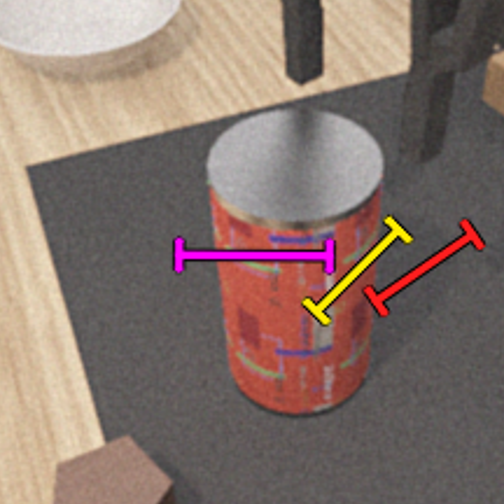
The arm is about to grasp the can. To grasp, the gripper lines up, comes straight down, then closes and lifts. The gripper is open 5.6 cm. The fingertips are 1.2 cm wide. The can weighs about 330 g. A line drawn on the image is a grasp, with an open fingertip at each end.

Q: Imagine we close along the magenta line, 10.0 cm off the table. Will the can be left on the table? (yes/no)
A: yes
